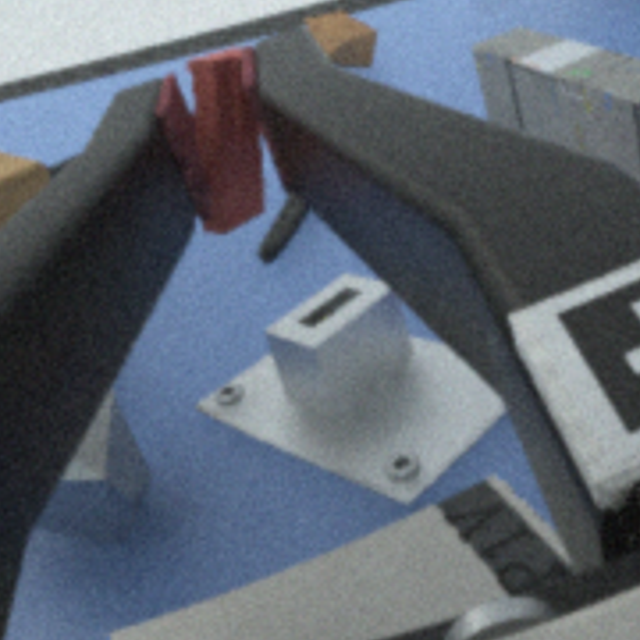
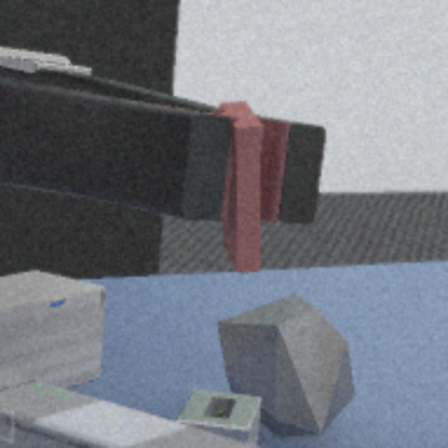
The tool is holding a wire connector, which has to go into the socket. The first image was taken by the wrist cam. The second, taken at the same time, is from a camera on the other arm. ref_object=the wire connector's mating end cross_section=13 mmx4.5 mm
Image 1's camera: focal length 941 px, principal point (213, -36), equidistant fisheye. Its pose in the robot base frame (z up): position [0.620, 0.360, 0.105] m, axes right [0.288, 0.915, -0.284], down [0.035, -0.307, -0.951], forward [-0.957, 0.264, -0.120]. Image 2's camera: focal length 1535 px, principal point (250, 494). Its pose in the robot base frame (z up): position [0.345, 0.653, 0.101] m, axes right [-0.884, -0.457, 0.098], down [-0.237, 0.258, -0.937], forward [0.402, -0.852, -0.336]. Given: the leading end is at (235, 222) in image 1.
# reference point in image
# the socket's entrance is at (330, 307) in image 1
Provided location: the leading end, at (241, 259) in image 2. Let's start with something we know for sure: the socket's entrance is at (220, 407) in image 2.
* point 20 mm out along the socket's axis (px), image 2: (230, 303)
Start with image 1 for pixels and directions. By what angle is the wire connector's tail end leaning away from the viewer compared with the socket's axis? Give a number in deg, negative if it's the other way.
+4.5
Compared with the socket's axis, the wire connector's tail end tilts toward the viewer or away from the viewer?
away
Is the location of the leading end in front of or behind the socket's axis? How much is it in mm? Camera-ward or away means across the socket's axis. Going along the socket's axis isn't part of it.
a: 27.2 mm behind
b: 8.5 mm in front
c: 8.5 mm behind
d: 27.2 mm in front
b
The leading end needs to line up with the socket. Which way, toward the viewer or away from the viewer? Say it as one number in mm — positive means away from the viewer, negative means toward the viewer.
+8.5
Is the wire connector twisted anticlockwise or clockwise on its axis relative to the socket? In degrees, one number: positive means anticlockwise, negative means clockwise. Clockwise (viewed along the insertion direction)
+20.1
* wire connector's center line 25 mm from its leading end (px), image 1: (225, 76)
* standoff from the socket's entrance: 25.6 mm
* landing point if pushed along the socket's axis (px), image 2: (228, 387)
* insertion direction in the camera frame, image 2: [-0.10, 0.94, 0.34]
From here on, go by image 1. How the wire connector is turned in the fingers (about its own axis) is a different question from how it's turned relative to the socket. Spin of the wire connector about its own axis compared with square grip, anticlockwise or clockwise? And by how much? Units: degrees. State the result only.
clockwise, 28.9 degrees
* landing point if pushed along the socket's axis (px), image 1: (275, 347)
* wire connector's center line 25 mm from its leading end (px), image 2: (240, 133)
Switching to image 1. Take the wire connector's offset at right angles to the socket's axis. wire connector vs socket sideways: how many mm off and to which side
11.7 mm, left
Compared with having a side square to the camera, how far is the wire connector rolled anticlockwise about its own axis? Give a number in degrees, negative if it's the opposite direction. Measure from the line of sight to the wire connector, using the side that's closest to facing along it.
-32.3
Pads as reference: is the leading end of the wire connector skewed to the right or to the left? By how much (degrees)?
left, 16.6 degrees
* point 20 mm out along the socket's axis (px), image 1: (303, 213)
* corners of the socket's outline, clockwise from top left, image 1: (296, 322), (345, 286), (364, 291), (314, 328)
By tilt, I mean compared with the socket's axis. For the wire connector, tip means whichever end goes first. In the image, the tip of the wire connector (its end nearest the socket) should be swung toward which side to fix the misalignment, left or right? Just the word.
right
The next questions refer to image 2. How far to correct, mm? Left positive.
1.2 mm
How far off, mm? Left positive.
-1.2 mm
